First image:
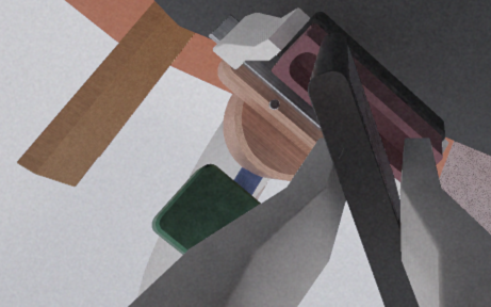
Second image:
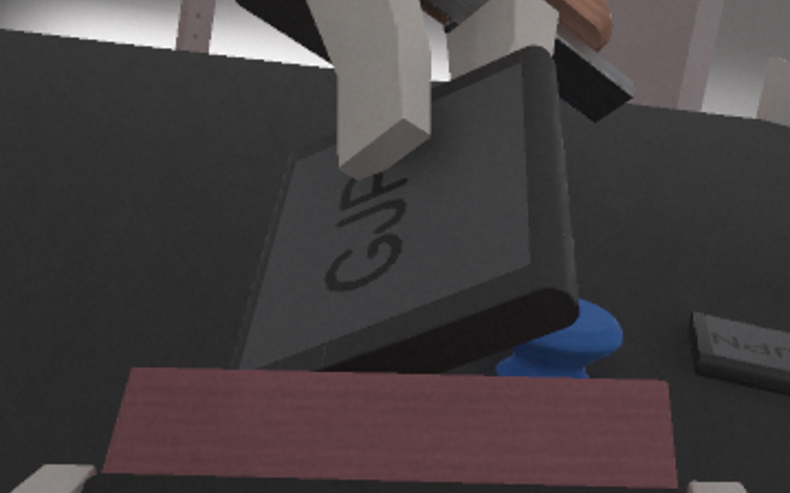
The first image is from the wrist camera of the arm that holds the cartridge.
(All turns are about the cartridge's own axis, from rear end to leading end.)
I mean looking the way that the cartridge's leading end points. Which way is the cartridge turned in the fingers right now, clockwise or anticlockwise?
Anticlockwise
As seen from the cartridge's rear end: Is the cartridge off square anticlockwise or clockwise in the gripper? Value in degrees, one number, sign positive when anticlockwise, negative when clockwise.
18
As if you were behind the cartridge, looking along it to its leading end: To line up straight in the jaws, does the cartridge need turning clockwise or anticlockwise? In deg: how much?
Clockwise, 18°
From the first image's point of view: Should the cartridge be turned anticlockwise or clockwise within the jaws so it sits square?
Clockwise
